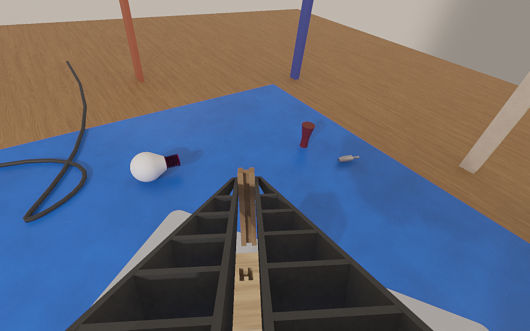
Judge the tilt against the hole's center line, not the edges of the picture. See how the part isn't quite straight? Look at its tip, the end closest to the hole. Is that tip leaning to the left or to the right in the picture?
Right
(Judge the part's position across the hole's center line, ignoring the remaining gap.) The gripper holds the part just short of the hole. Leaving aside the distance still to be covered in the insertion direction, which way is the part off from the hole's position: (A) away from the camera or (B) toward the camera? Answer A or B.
A
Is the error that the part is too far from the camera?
Yes
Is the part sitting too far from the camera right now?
Yes
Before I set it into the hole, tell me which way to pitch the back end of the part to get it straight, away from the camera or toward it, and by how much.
Toward the camera by 18°
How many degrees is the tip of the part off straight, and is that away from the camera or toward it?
18°, toward the camera
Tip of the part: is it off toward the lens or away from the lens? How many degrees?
Toward the lens, 18°
